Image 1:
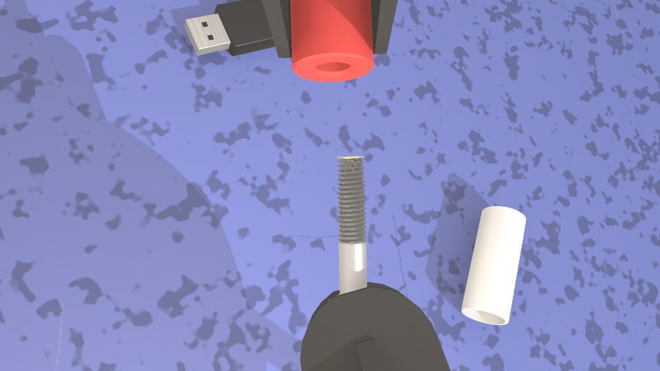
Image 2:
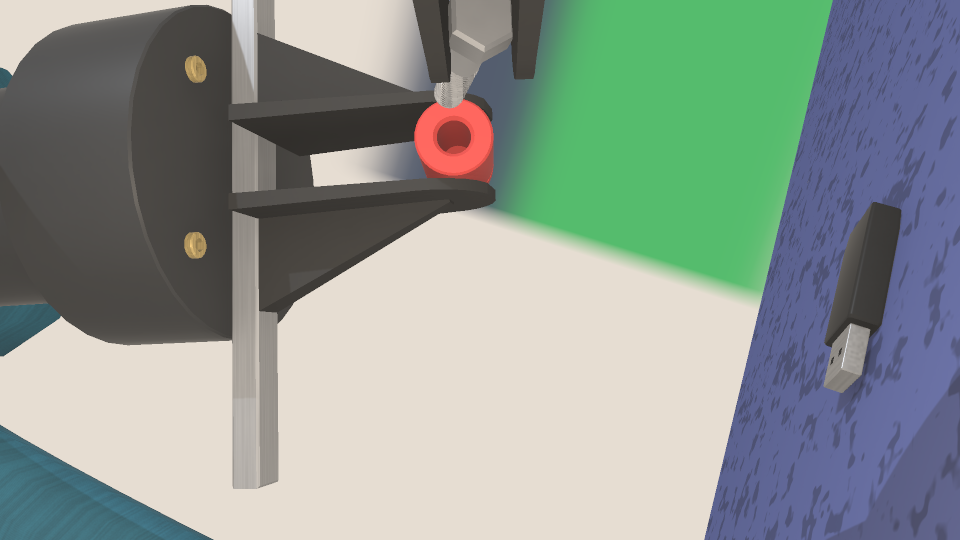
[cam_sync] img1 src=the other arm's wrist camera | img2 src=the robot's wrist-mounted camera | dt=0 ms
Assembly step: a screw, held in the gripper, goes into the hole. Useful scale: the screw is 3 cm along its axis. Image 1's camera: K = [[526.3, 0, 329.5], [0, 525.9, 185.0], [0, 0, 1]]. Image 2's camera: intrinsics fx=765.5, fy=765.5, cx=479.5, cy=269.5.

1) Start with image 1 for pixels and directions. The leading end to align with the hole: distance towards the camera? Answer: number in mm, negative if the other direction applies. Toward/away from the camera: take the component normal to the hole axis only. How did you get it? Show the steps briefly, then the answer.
Image 1: leading end at (350, 155), hole at (333, 69)
Image 2: leading end at (448, 94), hole at (453, 136)
Let g be the gap along the axis, d the offset away from image 1's camera, and s the offset to the right in image 1
s ≈ 2.5 mm
In image 1 it looks 14.5 mm out along the axis: 0.95 g + 0.32 d = 14.5
In image 2 it looks 0.4 mm across the axis (right is positive): 0.99 d + 0.13 s = 0.4
Solving: g = 15.2 mm, d = 0.1 mm
Final answer: 0.1
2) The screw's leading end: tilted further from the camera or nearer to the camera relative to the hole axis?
nearer
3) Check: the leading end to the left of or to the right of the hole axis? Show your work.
Leading end at (350, 155), hole at (333, 69)
Gap along the axis ≈ 15.3 mm
Pushed straight in, it lands at (347, 69)
Its miss has a component of 14.2 px to the right
Scale that way ≈ 5.72 px/mm
Offset = 14.2 / 5.72 = 2.5 mm
Final answer: right
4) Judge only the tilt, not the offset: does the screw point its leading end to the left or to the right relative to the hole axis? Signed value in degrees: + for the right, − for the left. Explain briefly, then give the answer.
Leading end at (350, 155)
20 mm back along its center line: (352, 270)
If it were straight, that would be at (355, 273)
The difference has a component of 2.5 px to the left
At about 5.85 px/mm, that's 2.5 / 5.85 = 0.4 mm
Its back end leans asin(0.4 / 20) = 1° that way, so its leading end points to the right
Final answer: 1
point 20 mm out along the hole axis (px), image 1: (337, 183)
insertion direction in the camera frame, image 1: [-0.04, -0.99, 0.11]
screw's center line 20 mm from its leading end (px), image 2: (469, 46)
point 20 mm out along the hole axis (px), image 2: (447, 99)
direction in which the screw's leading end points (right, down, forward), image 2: [-0.18, 0.09, 0.98]
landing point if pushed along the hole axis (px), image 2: (453, 122)
